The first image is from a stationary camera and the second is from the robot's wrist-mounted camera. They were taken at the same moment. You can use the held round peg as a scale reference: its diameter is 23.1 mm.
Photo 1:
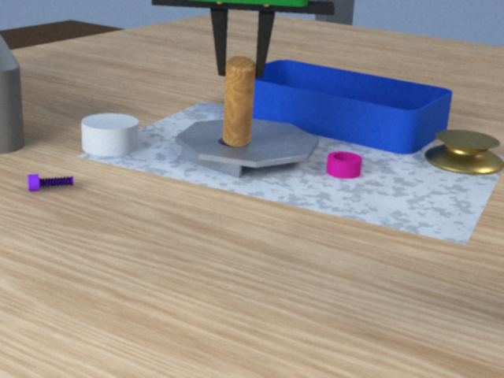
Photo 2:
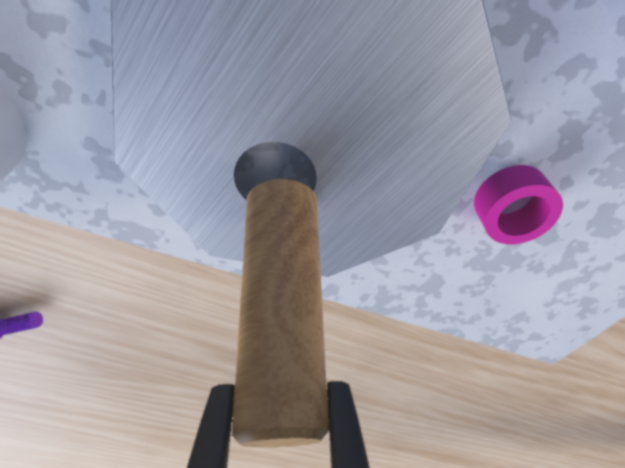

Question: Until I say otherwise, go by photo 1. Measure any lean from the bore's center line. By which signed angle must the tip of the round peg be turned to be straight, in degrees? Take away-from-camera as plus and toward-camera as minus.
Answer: -17°
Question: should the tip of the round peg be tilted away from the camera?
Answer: no
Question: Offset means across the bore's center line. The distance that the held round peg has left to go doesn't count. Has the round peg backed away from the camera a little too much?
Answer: No
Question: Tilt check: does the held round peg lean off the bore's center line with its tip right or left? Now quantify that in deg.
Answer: 0 degrees
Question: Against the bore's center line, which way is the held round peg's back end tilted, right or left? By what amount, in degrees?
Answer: 0 degrees
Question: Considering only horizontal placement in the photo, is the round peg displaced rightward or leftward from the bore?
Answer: It's displaced rightward.
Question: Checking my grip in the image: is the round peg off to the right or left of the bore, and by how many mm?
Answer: Right, 2 mm
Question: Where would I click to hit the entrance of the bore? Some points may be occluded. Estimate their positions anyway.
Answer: (234, 141)
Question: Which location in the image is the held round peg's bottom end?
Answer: (236, 140)
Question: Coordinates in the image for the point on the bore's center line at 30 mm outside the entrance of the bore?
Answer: (235, 106)
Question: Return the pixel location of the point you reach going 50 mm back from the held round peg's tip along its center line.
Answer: (239, 88)
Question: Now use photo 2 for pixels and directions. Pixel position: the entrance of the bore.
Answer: (275, 178)
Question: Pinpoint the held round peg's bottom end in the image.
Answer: (282, 197)
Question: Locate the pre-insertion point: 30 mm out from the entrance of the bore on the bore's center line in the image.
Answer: (270, 239)
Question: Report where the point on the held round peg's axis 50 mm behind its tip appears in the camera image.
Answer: (281, 346)
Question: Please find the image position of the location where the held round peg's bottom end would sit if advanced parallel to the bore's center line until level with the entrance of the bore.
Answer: (282, 192)
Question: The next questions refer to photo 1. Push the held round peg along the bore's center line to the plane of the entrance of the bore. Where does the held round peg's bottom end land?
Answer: (236, 143)
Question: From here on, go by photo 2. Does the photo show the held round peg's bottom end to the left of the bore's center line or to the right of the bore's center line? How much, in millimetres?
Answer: Right, 3 mm
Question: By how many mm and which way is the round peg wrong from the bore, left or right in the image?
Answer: 3 mm right
